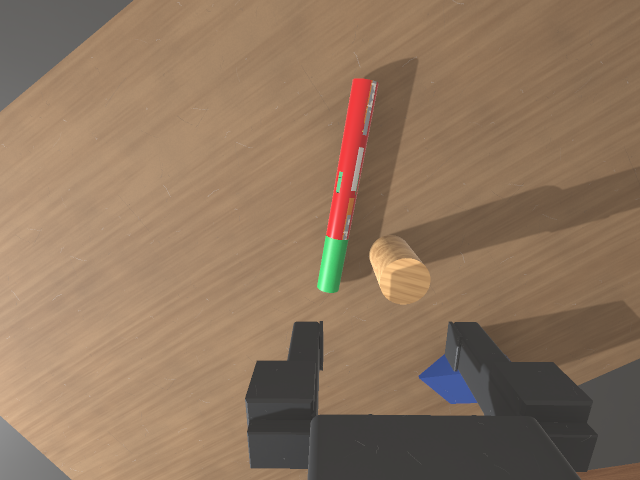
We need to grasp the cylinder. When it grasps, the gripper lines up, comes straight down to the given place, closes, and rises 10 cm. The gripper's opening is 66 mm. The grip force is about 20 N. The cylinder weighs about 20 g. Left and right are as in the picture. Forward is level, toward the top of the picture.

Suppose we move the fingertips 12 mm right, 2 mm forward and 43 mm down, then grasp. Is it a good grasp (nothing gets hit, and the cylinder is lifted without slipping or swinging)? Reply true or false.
false

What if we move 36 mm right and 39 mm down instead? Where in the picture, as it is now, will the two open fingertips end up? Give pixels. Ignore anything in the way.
(378, 303) and (480, 303)

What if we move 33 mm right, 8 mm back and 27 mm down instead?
(376, 323) and (482, 324)

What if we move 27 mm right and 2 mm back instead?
(373, 341) and (496, 342)

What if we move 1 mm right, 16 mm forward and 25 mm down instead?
(324, 291) and (435, 291)

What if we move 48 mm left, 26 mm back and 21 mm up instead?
(227, 404) and (358, 405)

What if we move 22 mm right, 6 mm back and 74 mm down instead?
(353, 288) and (440, 288)

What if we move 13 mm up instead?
(323, 352) and (455, 352)

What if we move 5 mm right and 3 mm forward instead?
(332, 333) and (456, 334)
